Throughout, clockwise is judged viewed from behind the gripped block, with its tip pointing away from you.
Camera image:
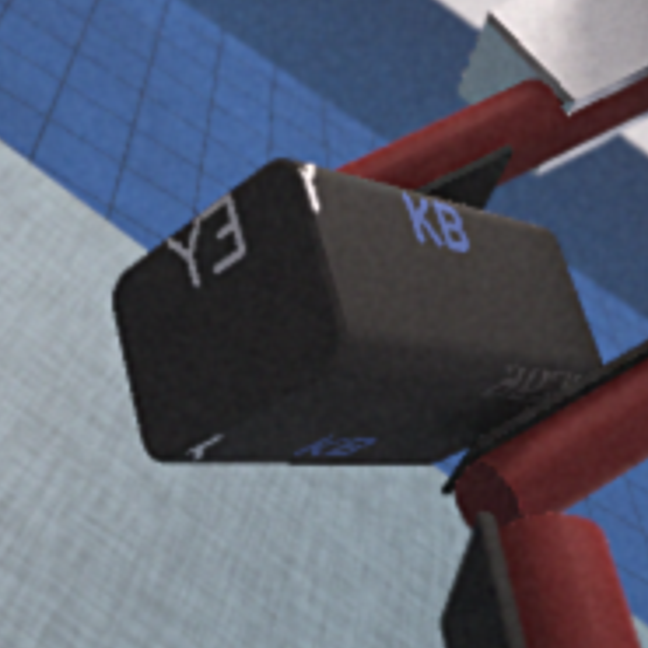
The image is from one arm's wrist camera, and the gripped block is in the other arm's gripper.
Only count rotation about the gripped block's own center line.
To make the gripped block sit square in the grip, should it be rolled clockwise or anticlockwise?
Clockwise
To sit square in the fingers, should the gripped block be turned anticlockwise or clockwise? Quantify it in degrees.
Clockwise, 16°
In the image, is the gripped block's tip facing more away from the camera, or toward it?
Toward
